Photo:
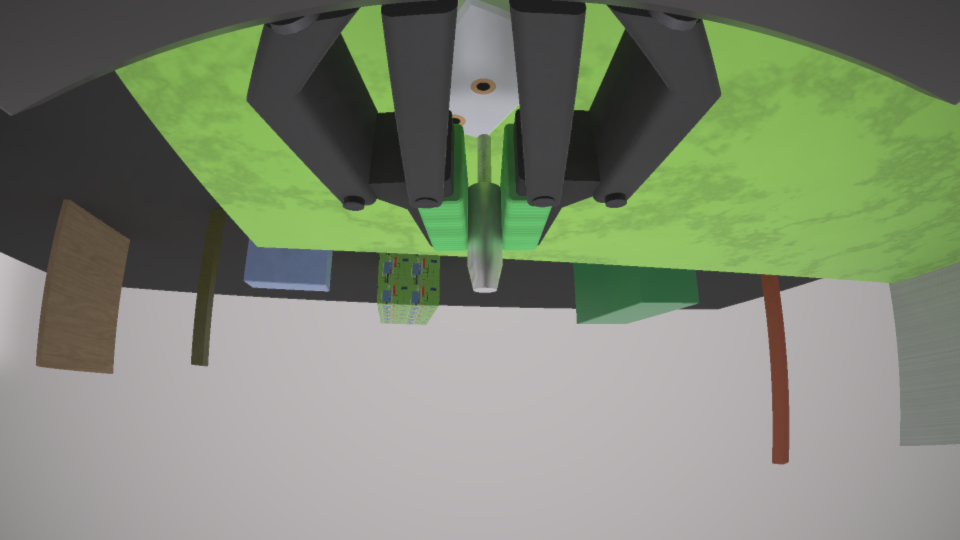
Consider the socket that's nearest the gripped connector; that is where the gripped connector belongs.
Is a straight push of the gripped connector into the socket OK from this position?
Yes. It's lined up and straight, so push it straight in.
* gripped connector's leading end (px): x=484, y=136
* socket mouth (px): x=483, y=86
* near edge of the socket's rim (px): x=483, y=82
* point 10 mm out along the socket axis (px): x=483, y=110
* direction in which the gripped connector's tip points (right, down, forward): [0.00, -0.97, 0.26]
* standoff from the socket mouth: 19.8 mm
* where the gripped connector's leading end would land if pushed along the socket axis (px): x=483, y=86
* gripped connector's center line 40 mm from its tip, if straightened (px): x=485, y=264
